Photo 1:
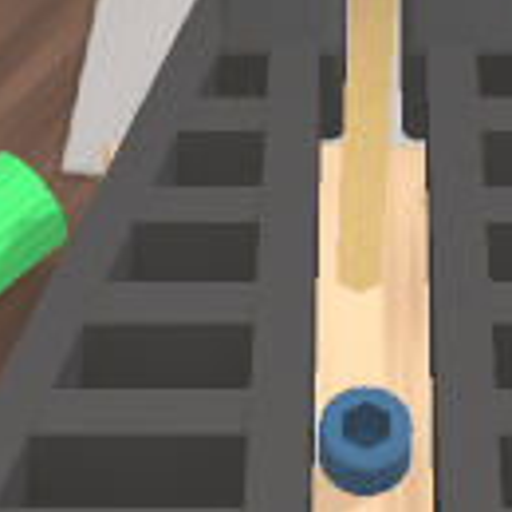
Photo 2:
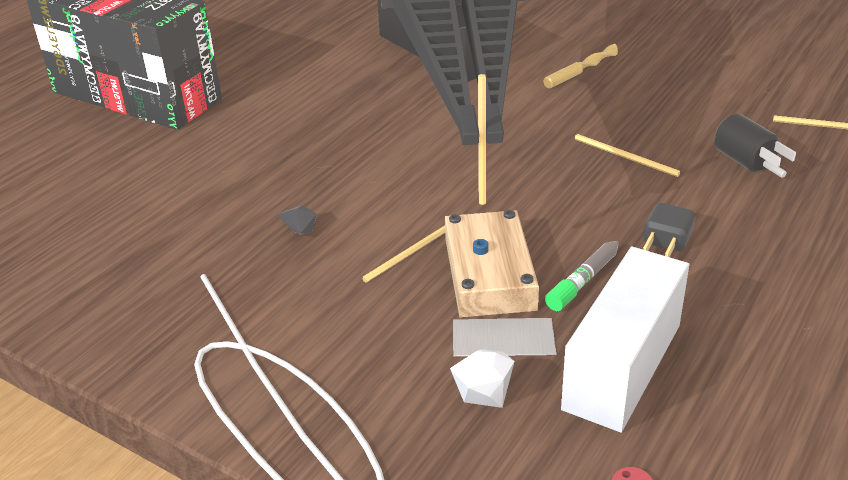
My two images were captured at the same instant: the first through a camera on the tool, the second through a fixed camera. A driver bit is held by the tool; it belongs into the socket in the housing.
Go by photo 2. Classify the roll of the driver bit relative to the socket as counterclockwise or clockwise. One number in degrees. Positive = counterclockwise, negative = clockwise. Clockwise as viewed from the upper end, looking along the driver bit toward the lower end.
0
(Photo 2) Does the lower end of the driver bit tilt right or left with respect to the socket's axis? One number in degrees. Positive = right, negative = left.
0
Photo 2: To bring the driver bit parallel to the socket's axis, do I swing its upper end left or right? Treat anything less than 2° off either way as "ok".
ok
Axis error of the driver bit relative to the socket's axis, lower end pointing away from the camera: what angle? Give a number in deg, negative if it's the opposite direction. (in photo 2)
1
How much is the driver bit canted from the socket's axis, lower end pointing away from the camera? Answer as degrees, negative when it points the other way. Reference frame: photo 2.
1
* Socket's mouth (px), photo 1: (366, 425)
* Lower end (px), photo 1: (358, 274)
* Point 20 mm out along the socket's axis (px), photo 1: (369, 309)
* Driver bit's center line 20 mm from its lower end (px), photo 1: (364, 132)
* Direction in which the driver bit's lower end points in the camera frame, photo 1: [-0.03, 0.69, 0.73]
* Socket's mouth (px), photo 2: (480, 243)
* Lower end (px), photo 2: (482, 202)
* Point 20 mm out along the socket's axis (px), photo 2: (480, 214)
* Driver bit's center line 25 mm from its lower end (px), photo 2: (482, 164)
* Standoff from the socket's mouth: 26.8 mm
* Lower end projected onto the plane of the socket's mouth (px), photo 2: (482, 242)
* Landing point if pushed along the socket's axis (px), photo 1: (354, 432)
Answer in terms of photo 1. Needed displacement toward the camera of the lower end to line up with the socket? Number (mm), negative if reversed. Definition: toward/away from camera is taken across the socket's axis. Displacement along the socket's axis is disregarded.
-0.8
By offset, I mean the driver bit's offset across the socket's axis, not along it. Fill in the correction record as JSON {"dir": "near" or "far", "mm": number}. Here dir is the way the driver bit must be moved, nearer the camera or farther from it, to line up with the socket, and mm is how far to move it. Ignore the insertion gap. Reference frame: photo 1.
{"dir": "far", "mm": 0.8}
